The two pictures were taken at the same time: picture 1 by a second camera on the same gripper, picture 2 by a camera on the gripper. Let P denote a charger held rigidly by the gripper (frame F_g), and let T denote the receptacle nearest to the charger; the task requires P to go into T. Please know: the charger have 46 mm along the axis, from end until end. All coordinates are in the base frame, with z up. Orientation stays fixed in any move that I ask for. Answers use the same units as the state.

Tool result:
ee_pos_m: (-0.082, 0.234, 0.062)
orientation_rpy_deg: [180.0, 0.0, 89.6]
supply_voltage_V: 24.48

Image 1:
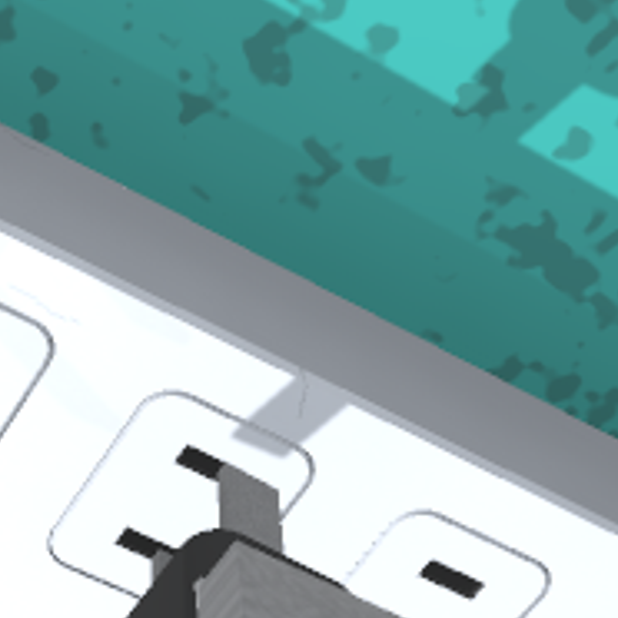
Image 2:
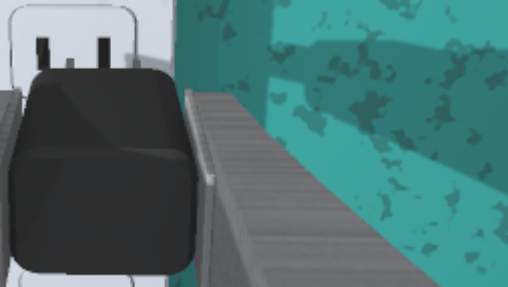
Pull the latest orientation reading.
[180.0, 0.0, 89.6]
